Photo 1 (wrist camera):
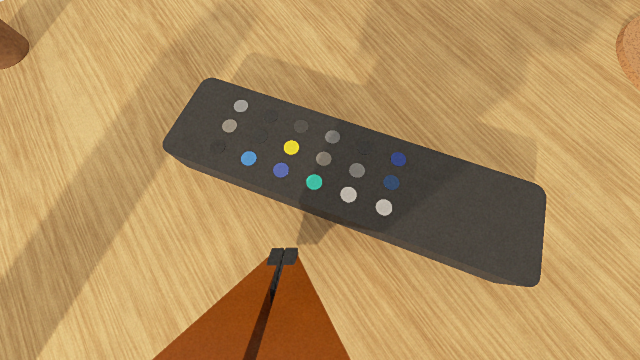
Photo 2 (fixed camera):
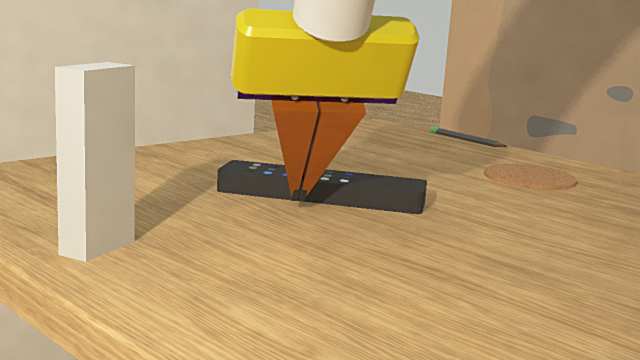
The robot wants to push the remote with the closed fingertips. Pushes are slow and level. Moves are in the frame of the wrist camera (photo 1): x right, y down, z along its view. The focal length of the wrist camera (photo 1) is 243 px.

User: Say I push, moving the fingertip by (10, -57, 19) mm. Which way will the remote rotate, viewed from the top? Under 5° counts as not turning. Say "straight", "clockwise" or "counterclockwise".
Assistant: clockwise
